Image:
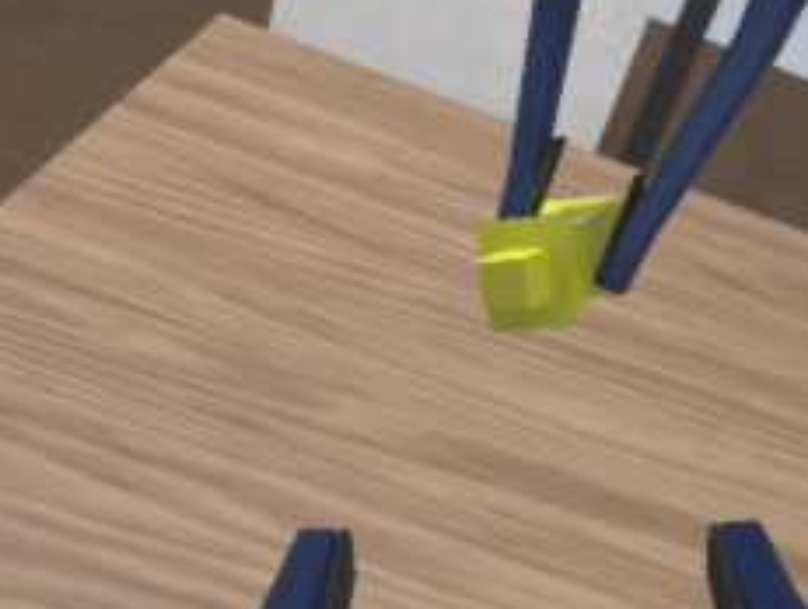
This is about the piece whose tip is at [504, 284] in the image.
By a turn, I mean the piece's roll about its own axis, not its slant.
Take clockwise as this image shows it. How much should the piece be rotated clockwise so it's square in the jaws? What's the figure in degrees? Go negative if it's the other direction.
+29

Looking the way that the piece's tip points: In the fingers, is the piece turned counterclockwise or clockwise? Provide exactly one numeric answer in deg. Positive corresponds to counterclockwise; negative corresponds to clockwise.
-29
